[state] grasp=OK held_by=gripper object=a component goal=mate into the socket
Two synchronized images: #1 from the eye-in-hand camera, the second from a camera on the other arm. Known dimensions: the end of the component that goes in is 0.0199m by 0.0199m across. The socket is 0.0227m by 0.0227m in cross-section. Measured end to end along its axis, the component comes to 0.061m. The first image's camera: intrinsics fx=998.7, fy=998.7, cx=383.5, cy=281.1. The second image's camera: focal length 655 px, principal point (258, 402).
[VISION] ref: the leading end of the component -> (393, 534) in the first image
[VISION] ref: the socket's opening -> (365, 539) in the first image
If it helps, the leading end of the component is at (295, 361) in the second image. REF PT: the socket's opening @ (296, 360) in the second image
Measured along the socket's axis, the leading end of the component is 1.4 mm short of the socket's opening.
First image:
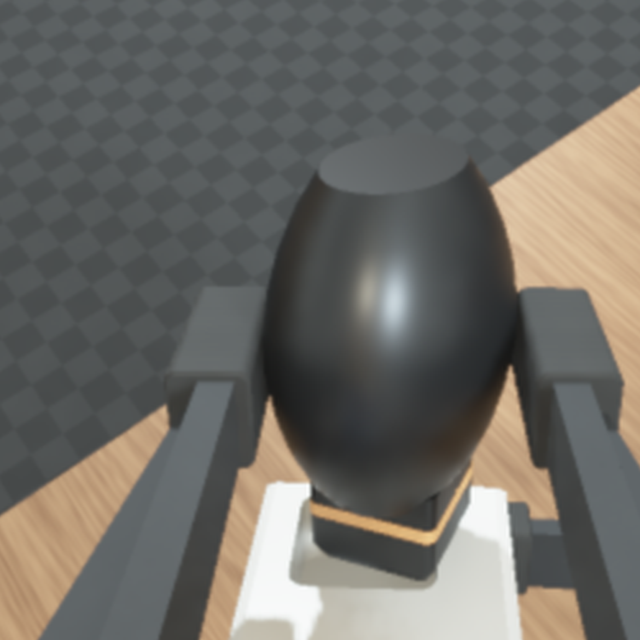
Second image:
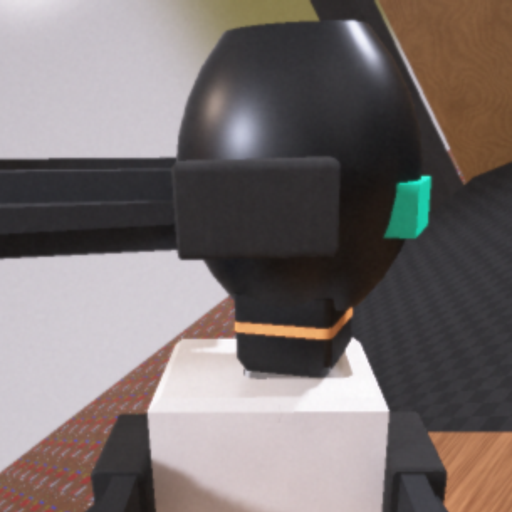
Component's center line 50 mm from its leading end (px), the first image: (394, 240)
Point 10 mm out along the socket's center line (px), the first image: (365, 486)
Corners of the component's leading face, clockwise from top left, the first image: (364, 490), (462, 515), (426, 583), (320, 554)
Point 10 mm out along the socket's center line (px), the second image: (297, 315)
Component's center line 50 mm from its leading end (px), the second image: (294, 100)
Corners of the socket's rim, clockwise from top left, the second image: (246, 344), (342, 343), (355, 378), (242, 379)
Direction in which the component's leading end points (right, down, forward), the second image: [0.03, 0.92, 0.39]
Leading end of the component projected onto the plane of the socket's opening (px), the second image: (295, 367)
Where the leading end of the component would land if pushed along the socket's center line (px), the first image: (393, 541)

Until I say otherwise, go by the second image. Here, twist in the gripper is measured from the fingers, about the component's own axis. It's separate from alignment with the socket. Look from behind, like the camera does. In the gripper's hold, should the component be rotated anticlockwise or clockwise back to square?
It should be rotated anticlockwise by 21.4 degrees.

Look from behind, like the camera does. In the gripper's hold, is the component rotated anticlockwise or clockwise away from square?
It's rotated clockwise by 21.4 degrees.

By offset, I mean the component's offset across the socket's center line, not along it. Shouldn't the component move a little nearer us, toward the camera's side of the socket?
No

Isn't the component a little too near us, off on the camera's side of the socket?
Yes

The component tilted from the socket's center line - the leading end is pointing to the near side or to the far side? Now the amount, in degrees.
0.0 degrees

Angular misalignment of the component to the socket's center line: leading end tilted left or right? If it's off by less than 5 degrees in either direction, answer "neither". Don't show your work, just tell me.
neither

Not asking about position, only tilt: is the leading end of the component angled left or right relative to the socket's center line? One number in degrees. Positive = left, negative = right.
-0.8

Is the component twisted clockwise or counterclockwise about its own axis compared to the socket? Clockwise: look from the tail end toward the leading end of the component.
Clockwise
